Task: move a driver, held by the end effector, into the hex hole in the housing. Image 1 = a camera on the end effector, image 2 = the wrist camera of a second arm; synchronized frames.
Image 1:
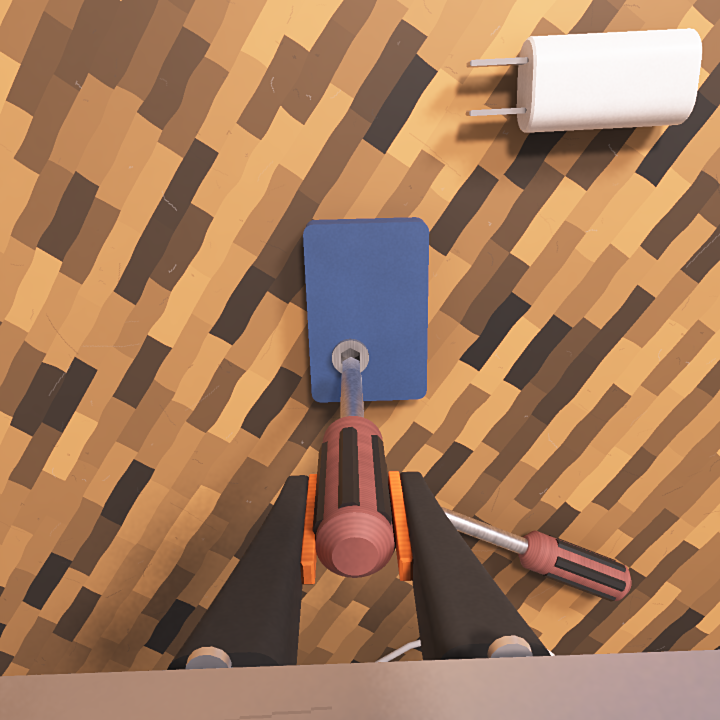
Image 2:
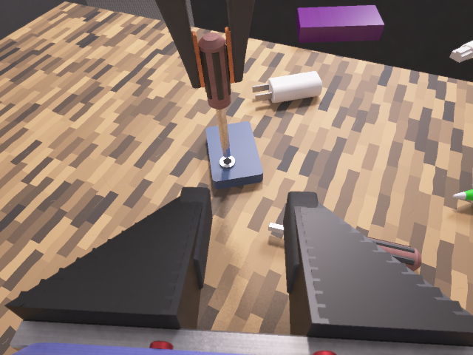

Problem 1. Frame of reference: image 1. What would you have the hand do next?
It's lined up and straight, so slide it straight in.
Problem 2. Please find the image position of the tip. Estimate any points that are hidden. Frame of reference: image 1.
x=351, y=365
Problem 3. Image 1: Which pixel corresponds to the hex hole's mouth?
x=350, y=358
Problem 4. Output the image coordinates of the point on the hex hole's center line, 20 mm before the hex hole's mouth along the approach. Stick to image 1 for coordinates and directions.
x=351, y=382
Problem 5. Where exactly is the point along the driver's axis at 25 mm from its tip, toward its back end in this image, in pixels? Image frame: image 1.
x=351, y=399
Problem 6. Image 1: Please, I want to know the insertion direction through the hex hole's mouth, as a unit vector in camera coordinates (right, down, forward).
[-0.02, -0.35, 0.93]
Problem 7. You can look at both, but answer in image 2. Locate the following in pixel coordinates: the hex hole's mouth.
x=227, y=161
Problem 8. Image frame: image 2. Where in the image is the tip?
x=226, y=155
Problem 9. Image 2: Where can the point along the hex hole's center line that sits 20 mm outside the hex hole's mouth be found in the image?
x=225, y=142
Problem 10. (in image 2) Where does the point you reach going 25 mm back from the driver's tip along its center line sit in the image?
x=223, y=130
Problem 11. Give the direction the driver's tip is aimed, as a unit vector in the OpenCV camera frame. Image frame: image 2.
[0.06, 0.60, 0.80]
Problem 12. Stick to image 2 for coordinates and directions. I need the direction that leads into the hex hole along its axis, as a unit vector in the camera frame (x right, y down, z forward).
[0.06, 0.60, 0.80]
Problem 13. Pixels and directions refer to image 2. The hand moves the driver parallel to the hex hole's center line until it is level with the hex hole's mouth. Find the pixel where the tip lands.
x=227, y=161
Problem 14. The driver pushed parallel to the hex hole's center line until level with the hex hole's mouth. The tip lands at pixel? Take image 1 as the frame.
x=350, y=357
